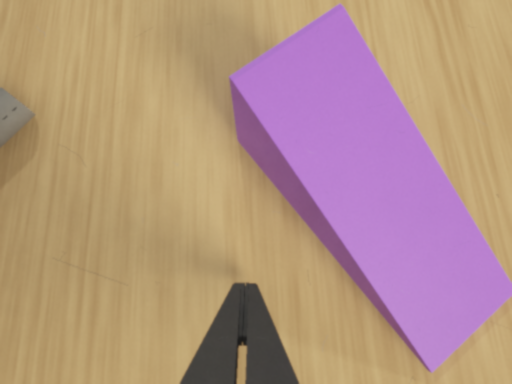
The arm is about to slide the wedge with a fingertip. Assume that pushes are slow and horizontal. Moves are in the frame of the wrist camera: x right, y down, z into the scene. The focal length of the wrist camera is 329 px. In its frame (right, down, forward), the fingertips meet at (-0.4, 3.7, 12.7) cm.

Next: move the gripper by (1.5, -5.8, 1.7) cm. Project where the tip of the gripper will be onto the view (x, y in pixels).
(281, 143)

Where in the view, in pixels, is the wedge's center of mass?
(347, 167)

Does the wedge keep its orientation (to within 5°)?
No

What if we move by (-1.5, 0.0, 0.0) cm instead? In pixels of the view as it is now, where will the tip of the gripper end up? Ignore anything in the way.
(205, 286)

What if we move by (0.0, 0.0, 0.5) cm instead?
(245, 283)
